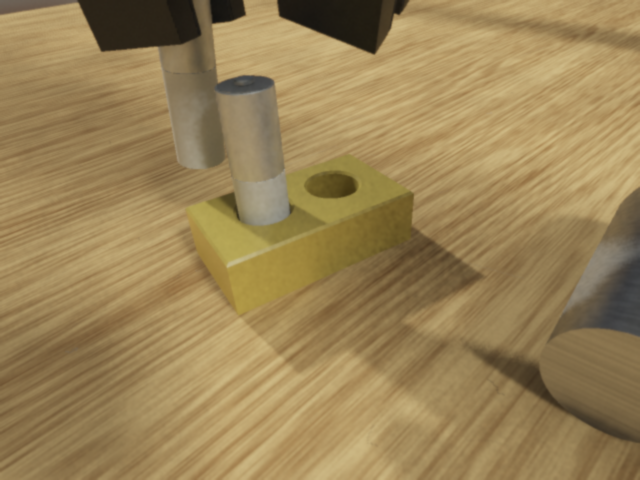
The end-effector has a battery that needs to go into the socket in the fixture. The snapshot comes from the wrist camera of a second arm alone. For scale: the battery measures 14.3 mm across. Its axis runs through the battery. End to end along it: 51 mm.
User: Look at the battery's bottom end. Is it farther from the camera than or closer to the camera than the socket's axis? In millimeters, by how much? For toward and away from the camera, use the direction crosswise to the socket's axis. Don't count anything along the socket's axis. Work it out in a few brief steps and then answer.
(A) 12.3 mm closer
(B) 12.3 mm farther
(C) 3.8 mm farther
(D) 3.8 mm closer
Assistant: Tip at x=201, y=158, socket at x=332, y=183
Gap along the axis ≈ 7.5 mm
Pushed straight in, it lands at x=207, y=180
Its miss has a component of 19.1 px farther from the camera
Scale that way ≈ 1.55 px/mm
Offset = 19.1 / 1.55 = 12.3 mm
Final answer: B
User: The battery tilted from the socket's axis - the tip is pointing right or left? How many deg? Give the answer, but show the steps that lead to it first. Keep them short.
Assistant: Tip at x=201, y=158
30 mm back along its center line: x=187, y=55
If it were straight, that would be at x=177, y=55
The difference has a component of 10.5 px right
At about 3.85 px/mm, that's 10.5 / 3.85 = 2.7 mm
Its top leans asin(2.7 / 30) = 5° that way, so its tip points left
Final answer: 5 degrees left
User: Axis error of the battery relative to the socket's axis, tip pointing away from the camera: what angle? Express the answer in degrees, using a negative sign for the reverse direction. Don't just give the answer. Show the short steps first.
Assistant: Tip at x=201, y=158
30 mm back along its center line: x=187, y=55
If it were straight, that would be at x=177, y=55
The difference has a component of 1.1 px closer to the camera
At about 0.98 px/mm, that's 1.1 / 0.98 = 1.1 mm
Its top leans asin(1.1 / 30) = 2° that way, so its tip points farther from the camera
Final answer: 2
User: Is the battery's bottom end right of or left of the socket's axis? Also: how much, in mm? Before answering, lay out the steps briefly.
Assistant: Tip at x=201, y=158, socket at x=332, y=183
Gap along the axis ≈ 7.5 mm
Pushed straight in, it lands at x=207, y=180
Its miss has a component of 123.8 px left
Scale that way ≈ 3.26 px/mm
Offset = 123.8 / 3.26 = 38.0 mm
Final answer: 38.0 mm left
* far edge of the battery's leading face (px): x=203, y=148
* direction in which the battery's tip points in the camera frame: [-0.03, 0.78, 0.62]
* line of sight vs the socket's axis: 61 degrees
